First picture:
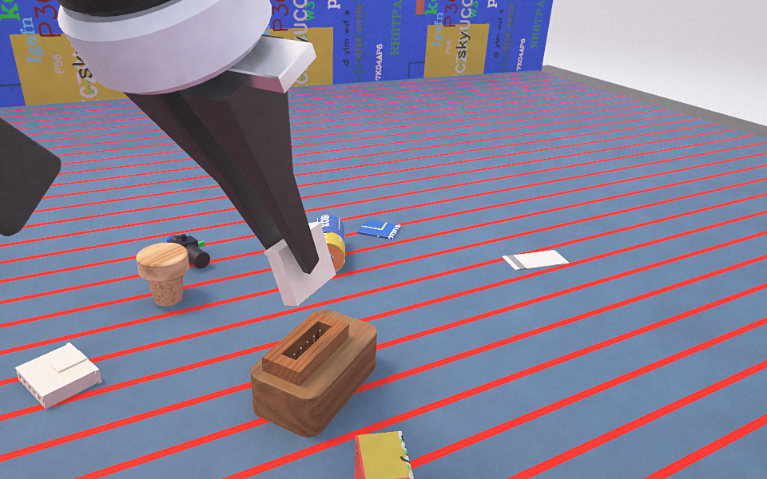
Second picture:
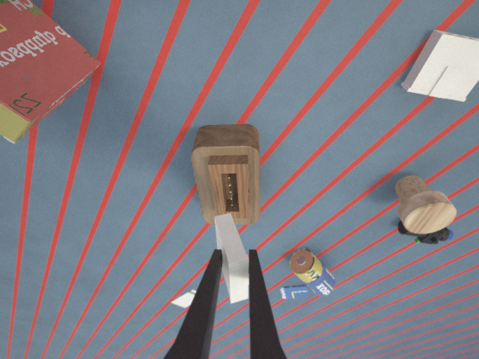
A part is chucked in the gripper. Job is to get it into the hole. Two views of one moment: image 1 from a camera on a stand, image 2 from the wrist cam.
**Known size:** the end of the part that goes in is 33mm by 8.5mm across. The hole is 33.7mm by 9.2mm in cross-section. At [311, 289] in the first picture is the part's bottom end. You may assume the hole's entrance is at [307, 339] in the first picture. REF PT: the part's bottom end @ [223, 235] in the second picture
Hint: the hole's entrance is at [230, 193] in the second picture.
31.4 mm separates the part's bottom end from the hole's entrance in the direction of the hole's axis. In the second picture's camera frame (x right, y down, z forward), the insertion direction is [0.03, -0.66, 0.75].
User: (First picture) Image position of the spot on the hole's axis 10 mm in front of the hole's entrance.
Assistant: [307, 324]
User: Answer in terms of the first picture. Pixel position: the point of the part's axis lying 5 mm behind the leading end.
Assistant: [308, 280]
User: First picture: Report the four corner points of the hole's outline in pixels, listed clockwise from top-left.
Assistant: [281, 354], [317, 321], [331, 326], [296, 360]
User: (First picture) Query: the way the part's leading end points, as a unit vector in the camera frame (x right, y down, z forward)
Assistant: [0.25, 0.91, 0.33]
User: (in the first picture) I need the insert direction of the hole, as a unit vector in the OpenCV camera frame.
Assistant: [-0.05, 0.89, 0.46]
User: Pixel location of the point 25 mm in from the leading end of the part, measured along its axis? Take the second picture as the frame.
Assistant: [236, 274]
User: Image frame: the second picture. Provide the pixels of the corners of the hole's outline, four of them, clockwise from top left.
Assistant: [220, 173], [236, 173], [239, 211], [225, 211]
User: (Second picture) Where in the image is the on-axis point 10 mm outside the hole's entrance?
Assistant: [229, 205]
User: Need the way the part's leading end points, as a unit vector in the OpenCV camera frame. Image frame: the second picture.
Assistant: [-0.29, -0.60, 0.75]
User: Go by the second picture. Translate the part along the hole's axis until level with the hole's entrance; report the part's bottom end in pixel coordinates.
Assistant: [227, 195]
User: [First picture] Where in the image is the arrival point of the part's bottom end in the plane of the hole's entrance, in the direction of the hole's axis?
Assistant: [311, 340]
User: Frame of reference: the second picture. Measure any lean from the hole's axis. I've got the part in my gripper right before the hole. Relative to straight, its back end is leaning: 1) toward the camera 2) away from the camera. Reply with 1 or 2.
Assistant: 1
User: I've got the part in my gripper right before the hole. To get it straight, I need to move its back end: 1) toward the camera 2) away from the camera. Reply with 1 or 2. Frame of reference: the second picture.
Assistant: 2
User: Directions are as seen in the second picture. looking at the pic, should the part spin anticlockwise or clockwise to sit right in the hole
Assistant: anticlockwise
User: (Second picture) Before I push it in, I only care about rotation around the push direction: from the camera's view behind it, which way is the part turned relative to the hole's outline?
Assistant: Clockwise
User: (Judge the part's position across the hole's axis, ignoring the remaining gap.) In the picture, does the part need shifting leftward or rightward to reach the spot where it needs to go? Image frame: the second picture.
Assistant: It needs shifting rightward.
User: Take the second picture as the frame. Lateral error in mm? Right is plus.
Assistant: -2.0 mm
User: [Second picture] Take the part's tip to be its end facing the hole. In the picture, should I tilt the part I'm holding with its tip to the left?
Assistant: No
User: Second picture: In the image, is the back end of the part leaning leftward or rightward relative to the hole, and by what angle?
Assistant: Rightward, 18°
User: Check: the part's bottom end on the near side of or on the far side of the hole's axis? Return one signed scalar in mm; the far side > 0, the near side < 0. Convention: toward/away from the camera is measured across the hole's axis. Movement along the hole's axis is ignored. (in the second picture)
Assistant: 1.2
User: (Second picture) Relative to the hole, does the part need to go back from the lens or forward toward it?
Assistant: Forward toward the lens, 1.2 mm.
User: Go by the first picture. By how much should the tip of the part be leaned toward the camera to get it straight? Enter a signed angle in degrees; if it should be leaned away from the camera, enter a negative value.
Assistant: -9°
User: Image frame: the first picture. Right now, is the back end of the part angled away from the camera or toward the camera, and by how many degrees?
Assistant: Away from the camera, 9 degrees
